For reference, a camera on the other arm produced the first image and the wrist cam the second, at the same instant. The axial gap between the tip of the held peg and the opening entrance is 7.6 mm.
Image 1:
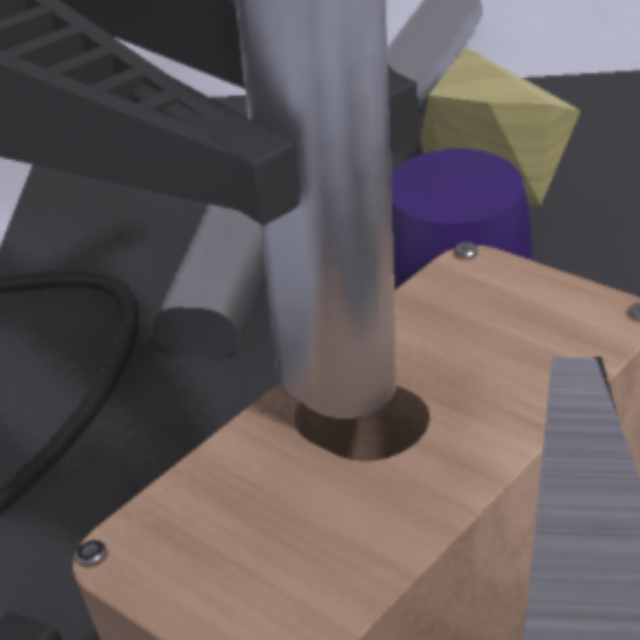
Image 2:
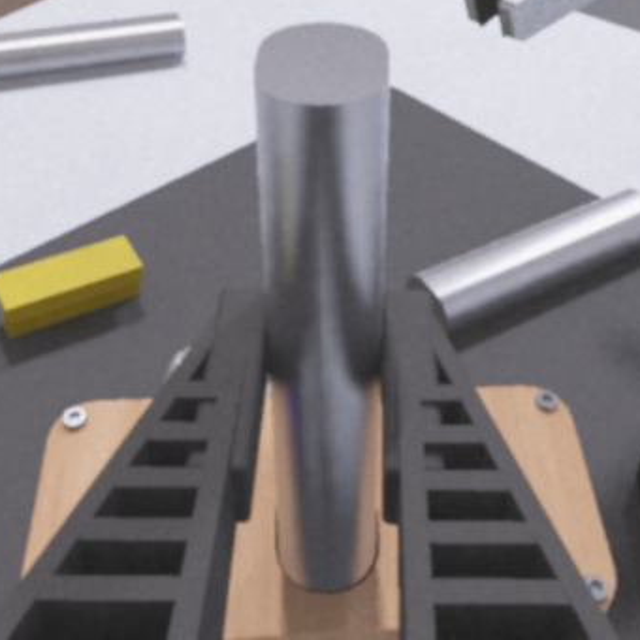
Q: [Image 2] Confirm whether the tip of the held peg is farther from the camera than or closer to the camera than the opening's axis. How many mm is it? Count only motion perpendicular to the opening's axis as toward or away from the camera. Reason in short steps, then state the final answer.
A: Image 2: tip at [327, 534], opening at [327, 529]
Image 1: tip at [336, 376], opening at [361, 416]
Let g be the gap along the axis, d the offset away from image 2's camera, and s the offset to the right in image 2
s ≈ 0.1 mm
In image 2 it looks -1.0 mm out along the axis: 0.5 g + 0.87 d = -1.0
In image 1 it looks 8.7 mm out along the axis: 0.76 g - 0.52 d - 0.38 s = 8.7
Solving: g = 7.7 mm, d = -5.6 mm
Answer: 5.6 mm closer
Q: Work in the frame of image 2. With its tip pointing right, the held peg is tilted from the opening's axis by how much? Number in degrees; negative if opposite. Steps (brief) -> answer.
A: Tip at [327, 534]
50 mm back along its center line: [325, 353]
If it were straight, that would be at [335, 379]
The difference has a component of 11.4 px left
At about 5.82 px/mm, that's 11.4 / 5.82 = 2.0 mm
Its back end leans asin(2.0 / 50) = 2° that way, so its tip points right
Answer: +2
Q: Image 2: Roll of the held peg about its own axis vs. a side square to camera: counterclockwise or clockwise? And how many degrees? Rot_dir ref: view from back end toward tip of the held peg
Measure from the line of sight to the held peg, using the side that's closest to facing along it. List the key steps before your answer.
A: Across its tip, its midline runs from [280, 534] to [374, 534]
Square to the camera, that would run from [280, 536] to [374, 532]
So it's rolled about 3° clockwise
Answer: 3° clockwise
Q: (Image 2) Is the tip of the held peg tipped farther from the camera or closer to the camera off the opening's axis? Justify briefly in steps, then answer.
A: If it were straight, the held peg would be seen about 30° from end-on
It's seen about 36° from end-on
Its back end leans 36 - 30 = 6° farther from the camera, so its tip points closer to the camera
Answer: Closer
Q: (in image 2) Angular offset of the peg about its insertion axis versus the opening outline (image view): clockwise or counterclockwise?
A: clockwise
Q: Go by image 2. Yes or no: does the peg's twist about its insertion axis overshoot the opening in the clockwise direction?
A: Yes
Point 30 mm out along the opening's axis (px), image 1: [337, 293]
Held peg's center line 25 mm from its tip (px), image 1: [329, 275]
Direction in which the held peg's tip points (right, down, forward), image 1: [-0.01, 0.78, 0.62]
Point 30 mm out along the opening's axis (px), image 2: [331, 446]
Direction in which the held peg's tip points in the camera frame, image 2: [-0.03, 0.83, 0.56]
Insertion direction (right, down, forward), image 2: [-0.06, 0.76, 0.65]
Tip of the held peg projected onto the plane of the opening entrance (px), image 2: [326, 553]
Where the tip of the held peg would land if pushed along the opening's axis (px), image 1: [342, 405]
